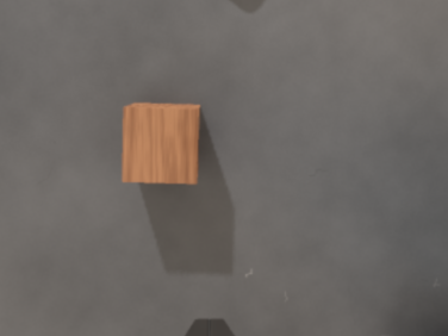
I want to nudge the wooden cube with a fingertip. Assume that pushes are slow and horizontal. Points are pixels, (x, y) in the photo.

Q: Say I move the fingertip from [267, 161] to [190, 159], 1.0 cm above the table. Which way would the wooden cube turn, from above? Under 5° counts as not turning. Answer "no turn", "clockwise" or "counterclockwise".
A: clockwise
